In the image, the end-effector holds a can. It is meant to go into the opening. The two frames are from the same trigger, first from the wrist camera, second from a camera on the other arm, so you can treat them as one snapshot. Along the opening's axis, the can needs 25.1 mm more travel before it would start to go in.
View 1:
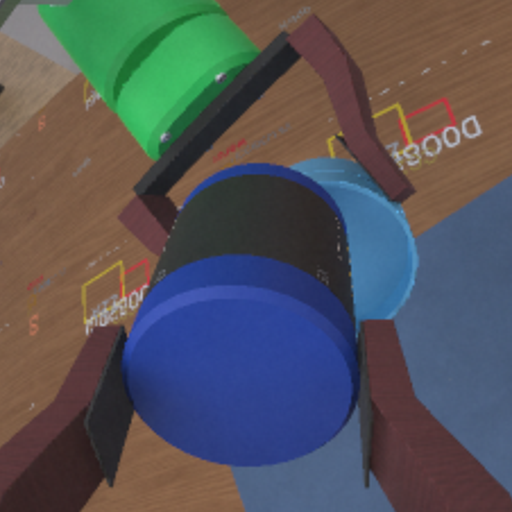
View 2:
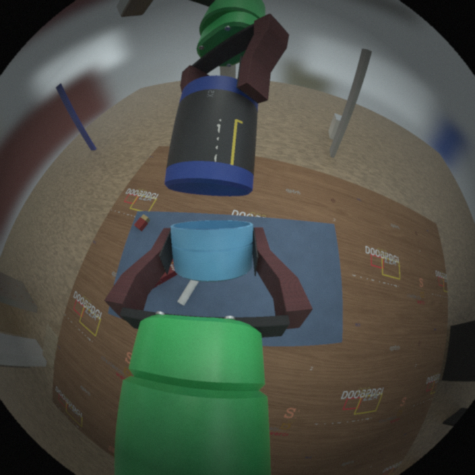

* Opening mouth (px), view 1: (329, 267)
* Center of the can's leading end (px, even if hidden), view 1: (260, 241)

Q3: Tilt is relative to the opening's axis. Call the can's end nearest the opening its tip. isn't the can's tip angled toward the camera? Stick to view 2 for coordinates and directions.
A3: yes

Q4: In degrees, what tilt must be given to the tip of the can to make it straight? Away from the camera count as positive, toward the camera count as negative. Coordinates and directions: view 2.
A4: +3.8°
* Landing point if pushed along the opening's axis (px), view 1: (266, 215)
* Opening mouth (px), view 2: (211, 223)
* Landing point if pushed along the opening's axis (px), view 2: (208, 228)
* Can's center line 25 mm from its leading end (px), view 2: (211, 154)

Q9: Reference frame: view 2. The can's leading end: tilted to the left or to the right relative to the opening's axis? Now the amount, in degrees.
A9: 5.2° left

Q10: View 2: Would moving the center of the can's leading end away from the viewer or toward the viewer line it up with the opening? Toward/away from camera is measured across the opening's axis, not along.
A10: Away

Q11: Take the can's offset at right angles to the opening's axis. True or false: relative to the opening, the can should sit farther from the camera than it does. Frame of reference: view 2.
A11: True
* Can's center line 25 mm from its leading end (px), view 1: (254, 281)
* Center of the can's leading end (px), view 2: (208, 190)
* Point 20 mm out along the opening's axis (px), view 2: (211, 199)

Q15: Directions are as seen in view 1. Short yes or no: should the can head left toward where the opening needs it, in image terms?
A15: No
